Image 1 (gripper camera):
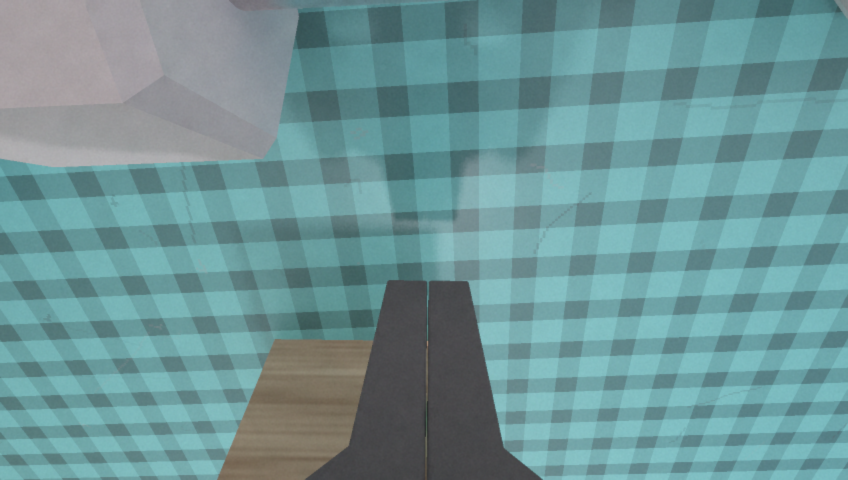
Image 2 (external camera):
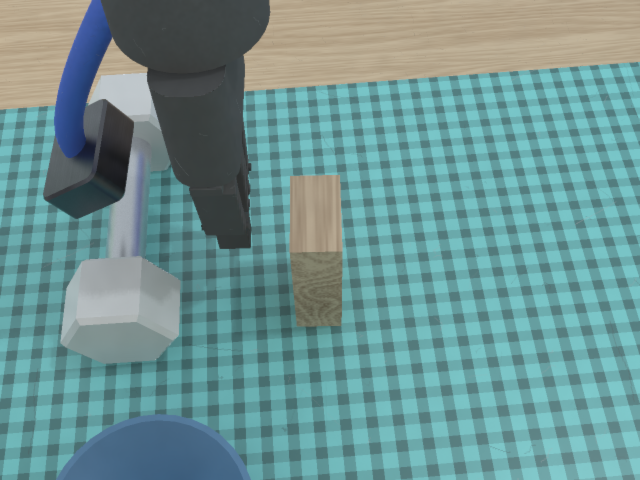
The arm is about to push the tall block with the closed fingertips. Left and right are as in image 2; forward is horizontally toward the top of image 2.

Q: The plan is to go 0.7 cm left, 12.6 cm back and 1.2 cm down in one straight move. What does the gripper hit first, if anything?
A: The bowl
